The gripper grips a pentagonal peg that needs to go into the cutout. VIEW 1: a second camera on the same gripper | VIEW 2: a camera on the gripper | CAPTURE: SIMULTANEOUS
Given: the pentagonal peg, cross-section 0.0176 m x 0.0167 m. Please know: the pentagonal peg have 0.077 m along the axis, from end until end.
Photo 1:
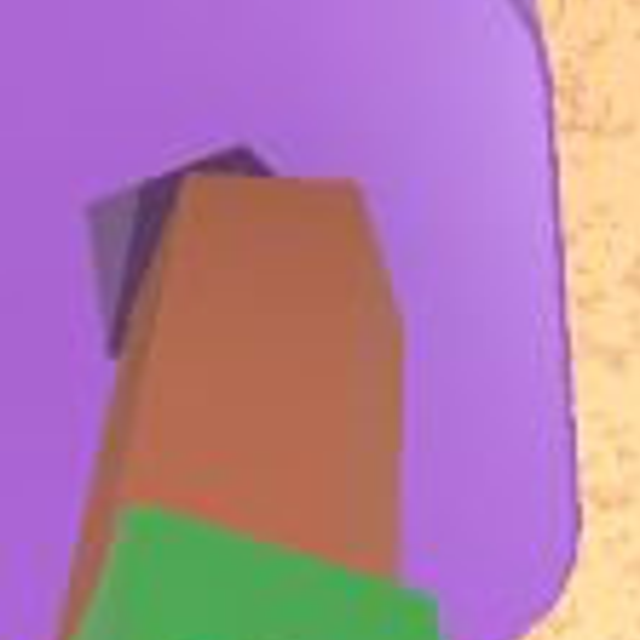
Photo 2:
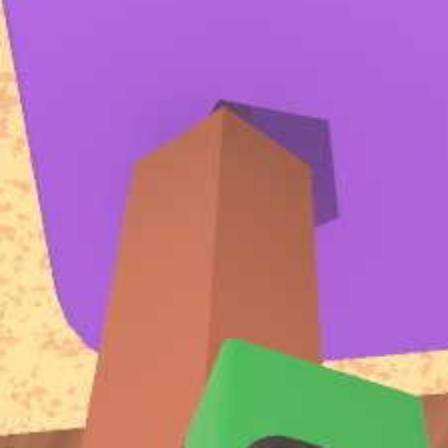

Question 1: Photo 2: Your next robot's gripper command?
Turn the pentagonal peg 25.9 degrees counterclockwise, as seen from its back end. Move the pentagonal peg 3.6 mm right and 0.8 mm towards the camera. Then guide it straight in.
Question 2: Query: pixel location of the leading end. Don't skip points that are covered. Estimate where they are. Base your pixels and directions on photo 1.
(269, 279)
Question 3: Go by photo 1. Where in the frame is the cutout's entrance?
(214, 272)
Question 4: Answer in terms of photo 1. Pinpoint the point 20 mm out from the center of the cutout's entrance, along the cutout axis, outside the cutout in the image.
(194, 431)
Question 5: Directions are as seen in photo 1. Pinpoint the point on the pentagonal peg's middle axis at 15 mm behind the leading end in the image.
(254, 397)
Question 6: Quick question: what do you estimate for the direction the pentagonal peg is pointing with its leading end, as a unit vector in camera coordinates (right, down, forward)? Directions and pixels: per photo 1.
[0.03, -0.36, 0.93]
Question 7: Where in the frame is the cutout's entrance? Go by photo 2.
(258, 177)
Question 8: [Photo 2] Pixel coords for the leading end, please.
(222, 188)
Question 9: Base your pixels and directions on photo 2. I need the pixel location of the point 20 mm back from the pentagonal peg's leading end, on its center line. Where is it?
(215, 290)
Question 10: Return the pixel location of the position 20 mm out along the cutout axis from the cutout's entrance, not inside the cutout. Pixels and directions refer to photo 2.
(252, 276)
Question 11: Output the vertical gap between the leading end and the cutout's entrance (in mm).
1.7 mm
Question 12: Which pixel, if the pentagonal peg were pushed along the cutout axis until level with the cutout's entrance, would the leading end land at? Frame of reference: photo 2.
(223, 180)
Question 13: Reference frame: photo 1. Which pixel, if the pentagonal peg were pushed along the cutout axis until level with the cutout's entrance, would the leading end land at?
(270, 267)
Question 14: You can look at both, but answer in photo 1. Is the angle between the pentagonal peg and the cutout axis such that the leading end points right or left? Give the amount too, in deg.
Right, 1.3 degrees
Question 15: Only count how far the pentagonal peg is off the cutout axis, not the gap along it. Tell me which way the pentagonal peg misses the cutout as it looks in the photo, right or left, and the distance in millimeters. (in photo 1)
Right, 3.6 millimeters
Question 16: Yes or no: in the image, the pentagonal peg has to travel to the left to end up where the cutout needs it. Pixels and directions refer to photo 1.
Yes
